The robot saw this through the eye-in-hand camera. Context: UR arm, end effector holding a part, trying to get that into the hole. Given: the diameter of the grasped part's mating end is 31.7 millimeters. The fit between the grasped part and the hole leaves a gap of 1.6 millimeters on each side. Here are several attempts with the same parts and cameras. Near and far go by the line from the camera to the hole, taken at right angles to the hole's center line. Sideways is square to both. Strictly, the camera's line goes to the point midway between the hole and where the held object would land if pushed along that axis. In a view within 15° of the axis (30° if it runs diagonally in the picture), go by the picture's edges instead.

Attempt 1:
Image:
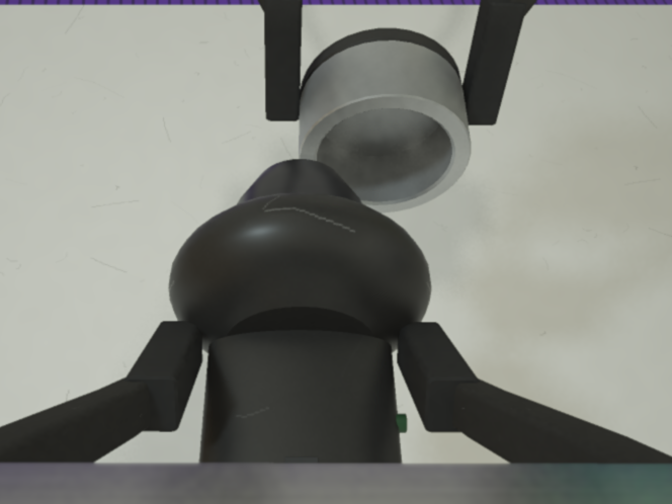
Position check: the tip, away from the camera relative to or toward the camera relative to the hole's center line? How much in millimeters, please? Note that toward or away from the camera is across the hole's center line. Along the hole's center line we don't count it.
Toward, 2.8 mm

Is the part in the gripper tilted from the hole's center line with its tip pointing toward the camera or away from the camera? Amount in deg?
Away, 3°

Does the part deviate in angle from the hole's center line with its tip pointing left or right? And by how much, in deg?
Left, 1°

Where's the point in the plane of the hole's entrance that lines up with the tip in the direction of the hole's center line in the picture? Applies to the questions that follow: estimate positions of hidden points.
x=300, y=157

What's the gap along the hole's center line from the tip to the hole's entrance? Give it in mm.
11.5 mm

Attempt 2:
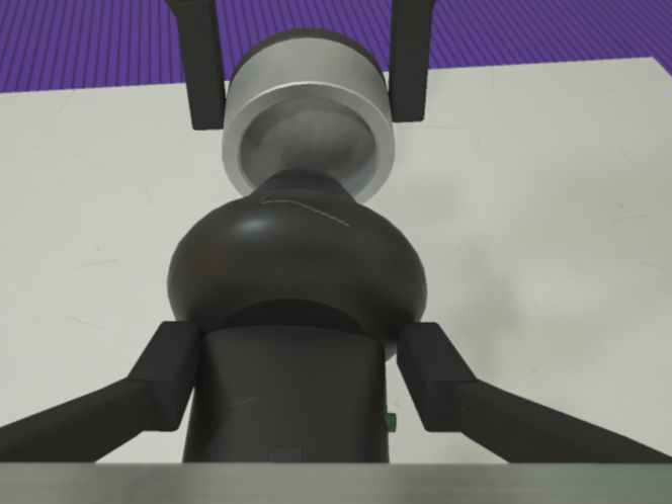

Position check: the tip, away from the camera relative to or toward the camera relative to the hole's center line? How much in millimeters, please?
Away, 6.2 mm

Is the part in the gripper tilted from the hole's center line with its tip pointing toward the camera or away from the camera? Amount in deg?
0°

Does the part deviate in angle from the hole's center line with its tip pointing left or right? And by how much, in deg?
Right, 3°

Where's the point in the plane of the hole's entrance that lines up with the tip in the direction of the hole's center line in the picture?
x=302, y=177

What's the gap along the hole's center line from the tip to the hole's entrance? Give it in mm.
9.2 mm

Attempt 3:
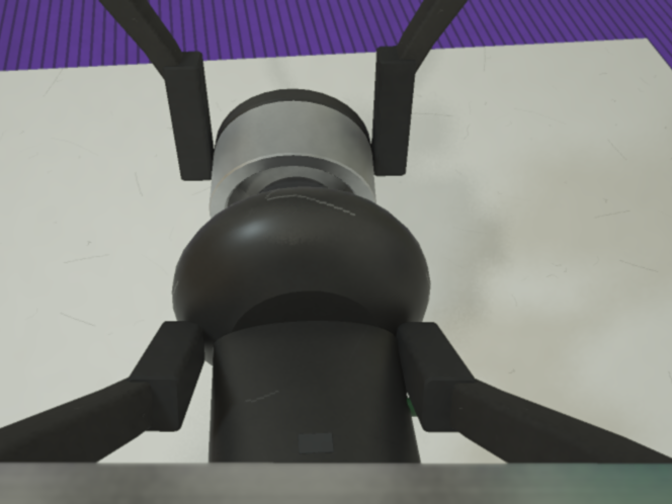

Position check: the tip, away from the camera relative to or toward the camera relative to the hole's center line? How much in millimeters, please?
Toward, 3.7 mm

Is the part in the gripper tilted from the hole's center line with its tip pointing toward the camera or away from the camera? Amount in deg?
Away, 11°

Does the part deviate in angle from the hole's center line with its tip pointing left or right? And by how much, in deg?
Left, 3°

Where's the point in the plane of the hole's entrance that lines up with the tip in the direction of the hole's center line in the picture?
x=295, y=206

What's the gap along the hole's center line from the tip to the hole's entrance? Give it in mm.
2.3 mm

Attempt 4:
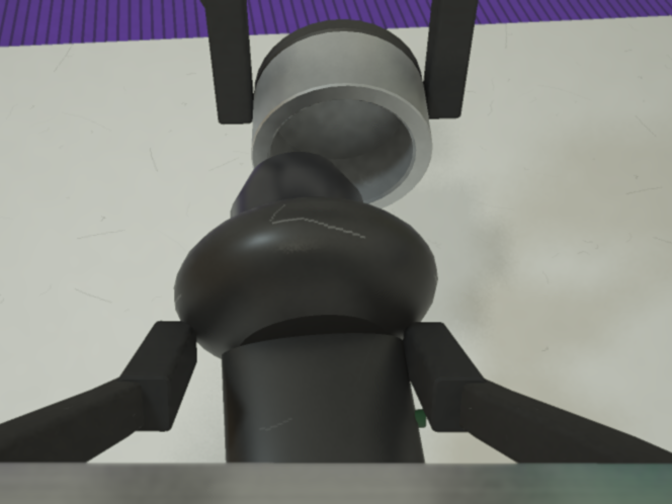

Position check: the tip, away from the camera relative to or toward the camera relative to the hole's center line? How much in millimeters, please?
Away, 2.1 mm

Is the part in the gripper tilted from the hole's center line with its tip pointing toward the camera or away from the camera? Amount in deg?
Toward, 6°

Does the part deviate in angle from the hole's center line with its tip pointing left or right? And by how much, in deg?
Left, 5°

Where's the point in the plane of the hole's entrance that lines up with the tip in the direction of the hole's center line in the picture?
x=293, y=166

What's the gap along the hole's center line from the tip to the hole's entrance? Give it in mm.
5.4 mm

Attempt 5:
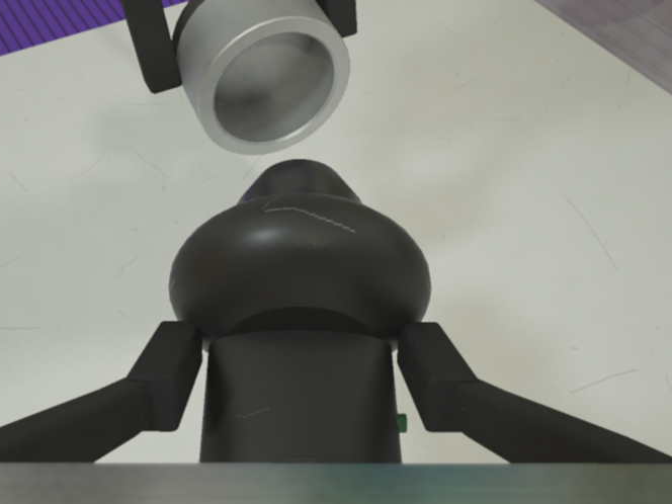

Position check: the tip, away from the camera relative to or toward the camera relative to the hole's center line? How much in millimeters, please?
Away, 0.8 mm

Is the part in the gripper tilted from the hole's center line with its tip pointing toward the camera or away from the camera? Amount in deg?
Away, 10°

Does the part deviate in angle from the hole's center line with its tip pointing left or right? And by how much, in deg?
Right, 21°

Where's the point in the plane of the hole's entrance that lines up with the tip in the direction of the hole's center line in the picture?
x=253, y=109

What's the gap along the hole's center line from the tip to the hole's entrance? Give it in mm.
32.0 mm

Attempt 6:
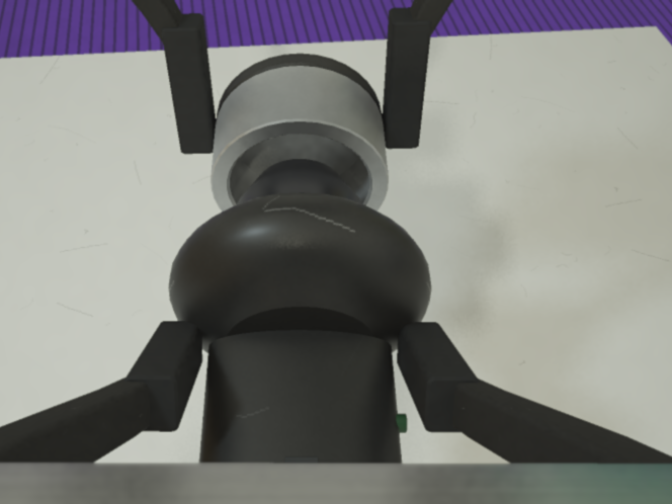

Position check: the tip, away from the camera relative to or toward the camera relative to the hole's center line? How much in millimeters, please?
0.0 mm

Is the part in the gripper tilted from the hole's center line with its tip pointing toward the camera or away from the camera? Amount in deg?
0°

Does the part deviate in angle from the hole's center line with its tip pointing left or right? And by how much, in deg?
0°

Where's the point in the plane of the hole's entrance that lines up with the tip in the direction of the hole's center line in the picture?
x=299, y=189

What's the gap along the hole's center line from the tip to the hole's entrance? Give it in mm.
0.8 mm

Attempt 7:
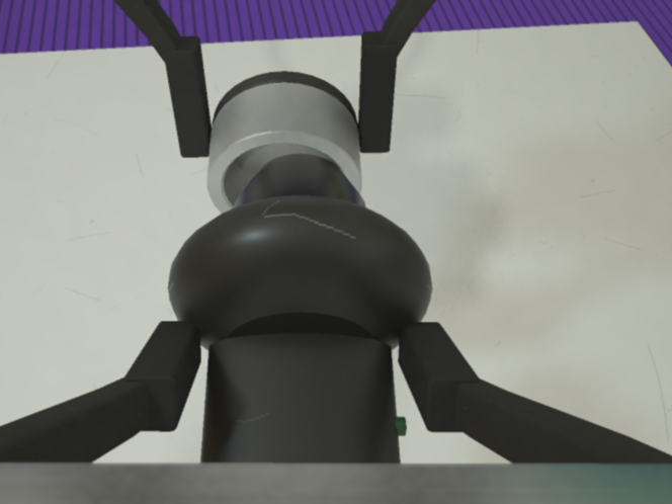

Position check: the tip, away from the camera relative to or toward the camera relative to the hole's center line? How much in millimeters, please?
Toward, 21.1 mm

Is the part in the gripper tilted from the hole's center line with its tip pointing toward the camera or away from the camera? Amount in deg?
Toward, 2°

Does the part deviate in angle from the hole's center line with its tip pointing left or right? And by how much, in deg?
0°

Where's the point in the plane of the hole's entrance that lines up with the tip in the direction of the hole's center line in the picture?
x=299, y=134

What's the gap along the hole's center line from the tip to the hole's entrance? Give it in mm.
17.4 mm
